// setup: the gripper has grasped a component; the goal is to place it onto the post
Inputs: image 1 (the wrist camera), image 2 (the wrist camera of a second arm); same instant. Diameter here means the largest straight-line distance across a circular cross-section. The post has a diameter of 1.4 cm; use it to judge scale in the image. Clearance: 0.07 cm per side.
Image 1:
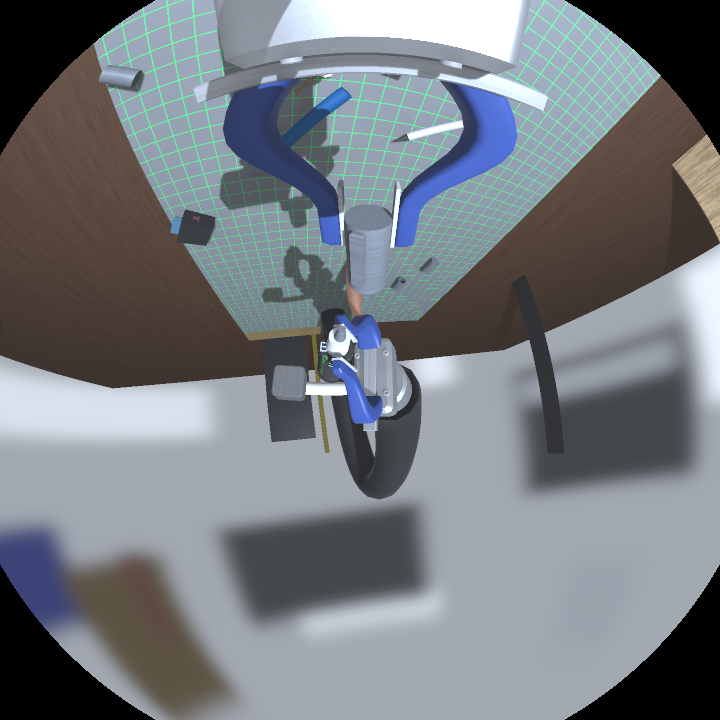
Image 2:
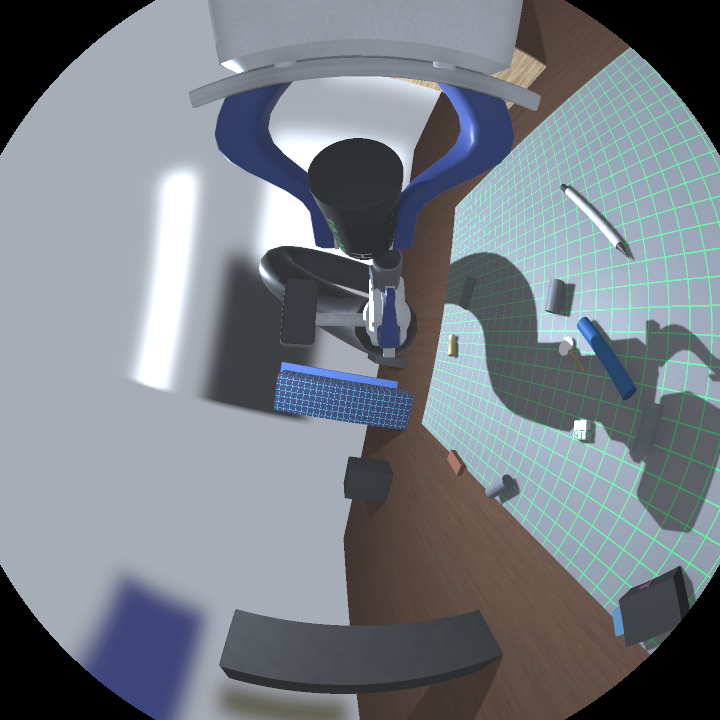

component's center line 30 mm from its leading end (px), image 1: (368, 228)

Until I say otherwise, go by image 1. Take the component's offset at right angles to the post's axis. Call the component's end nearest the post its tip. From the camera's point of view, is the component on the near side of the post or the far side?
The far side.

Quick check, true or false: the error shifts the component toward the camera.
False
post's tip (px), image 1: (341, 329)
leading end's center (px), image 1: (366, 280)

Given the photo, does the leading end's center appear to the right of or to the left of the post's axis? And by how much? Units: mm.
right, 4.9 mm

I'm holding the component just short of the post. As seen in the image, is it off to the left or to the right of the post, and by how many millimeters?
To the right, 4.9 mm
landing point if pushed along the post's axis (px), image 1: (355, 315)
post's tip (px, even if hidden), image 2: (367, 251)

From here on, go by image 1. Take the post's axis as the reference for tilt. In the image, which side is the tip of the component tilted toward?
Right

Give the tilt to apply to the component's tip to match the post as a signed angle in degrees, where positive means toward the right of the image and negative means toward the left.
-11°
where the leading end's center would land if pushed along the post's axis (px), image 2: (389, 237)
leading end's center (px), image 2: (387, 257)
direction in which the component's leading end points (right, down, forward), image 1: [0.01, 0.40, 0.92]
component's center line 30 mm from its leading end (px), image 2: (386, 278)
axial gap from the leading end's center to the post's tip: 31.0 mm
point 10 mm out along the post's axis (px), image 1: (344, 319)
